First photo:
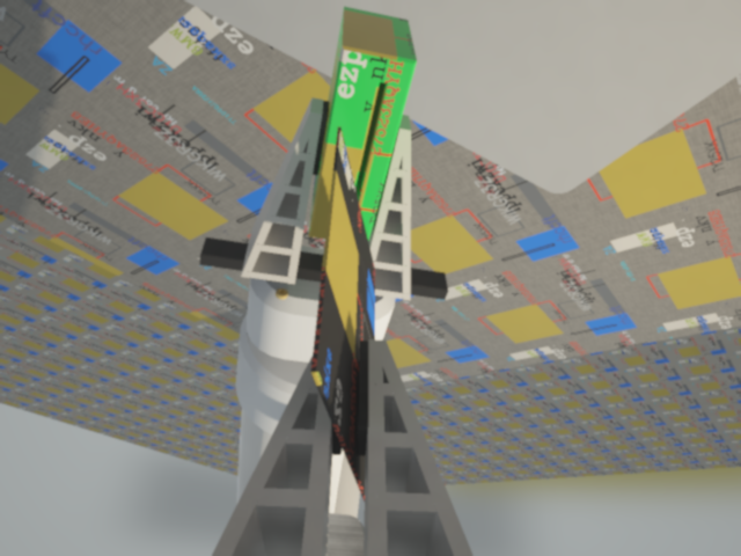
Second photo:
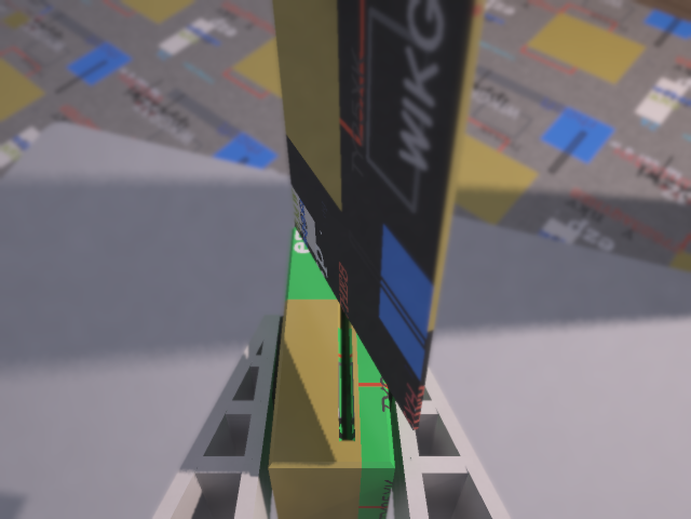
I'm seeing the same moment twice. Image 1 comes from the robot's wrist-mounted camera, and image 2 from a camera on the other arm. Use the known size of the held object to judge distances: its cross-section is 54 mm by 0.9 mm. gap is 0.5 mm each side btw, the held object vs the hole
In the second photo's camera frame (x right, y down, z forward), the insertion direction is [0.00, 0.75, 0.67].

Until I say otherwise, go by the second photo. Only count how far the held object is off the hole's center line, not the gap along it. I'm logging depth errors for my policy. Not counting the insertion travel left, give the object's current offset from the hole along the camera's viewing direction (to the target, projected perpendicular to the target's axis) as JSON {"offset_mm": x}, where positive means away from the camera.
{"offset_mm": -7.3}
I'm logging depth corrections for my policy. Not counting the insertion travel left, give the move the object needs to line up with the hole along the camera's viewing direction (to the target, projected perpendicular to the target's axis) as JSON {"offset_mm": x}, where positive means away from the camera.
{"offset_mm": 7.3}
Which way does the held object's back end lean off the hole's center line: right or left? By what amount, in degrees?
2° left
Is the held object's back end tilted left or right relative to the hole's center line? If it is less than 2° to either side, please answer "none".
none
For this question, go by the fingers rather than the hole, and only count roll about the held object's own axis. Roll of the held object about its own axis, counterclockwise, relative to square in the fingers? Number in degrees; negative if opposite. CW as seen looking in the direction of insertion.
+13
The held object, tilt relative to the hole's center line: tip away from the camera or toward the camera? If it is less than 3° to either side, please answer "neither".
neither
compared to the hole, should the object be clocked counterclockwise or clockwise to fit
clockwise
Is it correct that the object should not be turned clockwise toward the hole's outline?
No
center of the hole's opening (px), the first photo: [363, 165]
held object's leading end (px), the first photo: [358, 204]
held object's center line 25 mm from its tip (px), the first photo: [356, 256]
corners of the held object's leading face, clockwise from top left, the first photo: [338, 131], [341, 130], [374, 265], [371, 265]
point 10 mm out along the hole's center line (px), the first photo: [363, 183]
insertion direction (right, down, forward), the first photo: [0.00, -0.67, 0.74]
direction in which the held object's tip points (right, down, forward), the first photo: [0.02, -0.67, 0.75]
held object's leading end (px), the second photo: [344, 308]
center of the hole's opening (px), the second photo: [344, 318]
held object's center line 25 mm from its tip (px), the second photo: [342, 201]
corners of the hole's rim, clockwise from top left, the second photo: [339, 237], [346, 237], [352, 436], [341, 436]
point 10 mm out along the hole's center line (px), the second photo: [345, 286]
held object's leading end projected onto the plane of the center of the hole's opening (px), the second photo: [343, 346]
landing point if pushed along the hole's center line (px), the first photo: [358, 184]
